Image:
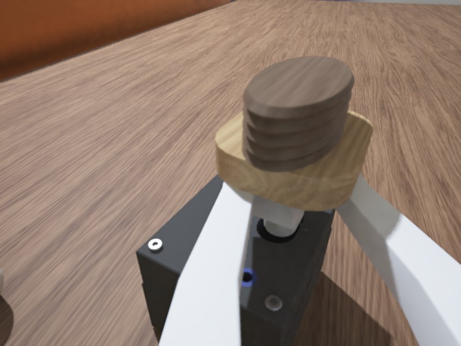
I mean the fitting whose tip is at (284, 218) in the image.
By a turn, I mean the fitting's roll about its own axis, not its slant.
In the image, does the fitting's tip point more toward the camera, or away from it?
Away

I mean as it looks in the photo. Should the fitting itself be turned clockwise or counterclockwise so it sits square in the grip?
Counterclockwise

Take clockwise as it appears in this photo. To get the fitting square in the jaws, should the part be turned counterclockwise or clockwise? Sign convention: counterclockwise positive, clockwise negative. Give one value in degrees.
+30
